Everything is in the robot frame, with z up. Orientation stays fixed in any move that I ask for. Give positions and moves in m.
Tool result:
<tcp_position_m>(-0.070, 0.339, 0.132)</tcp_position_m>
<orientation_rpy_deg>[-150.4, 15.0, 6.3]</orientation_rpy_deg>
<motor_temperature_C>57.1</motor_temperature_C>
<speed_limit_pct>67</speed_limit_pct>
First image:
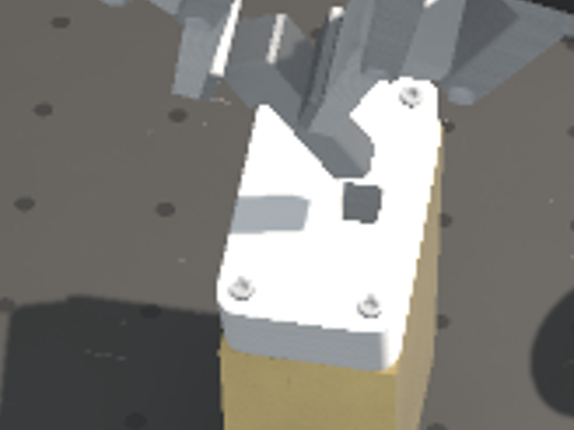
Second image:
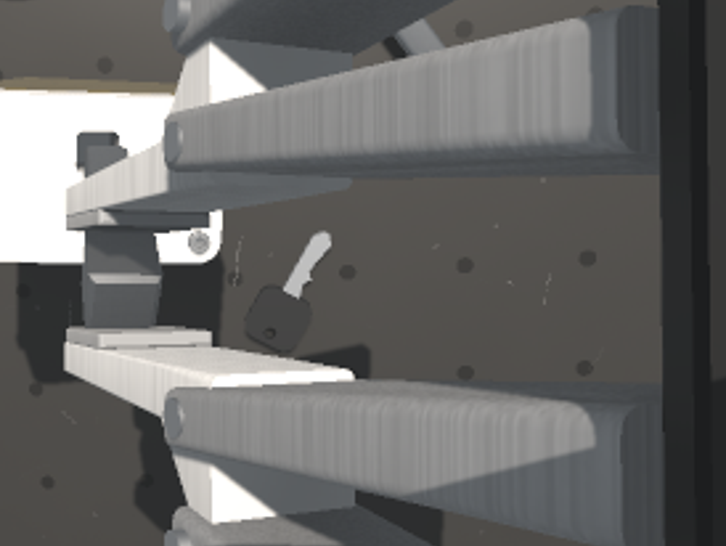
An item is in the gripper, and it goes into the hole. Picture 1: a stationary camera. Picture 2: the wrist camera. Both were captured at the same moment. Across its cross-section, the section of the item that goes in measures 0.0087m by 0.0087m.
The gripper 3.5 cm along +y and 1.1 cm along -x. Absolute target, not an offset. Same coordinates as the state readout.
(-0.081, 0.374, 0.132)

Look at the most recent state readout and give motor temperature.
57.1 C
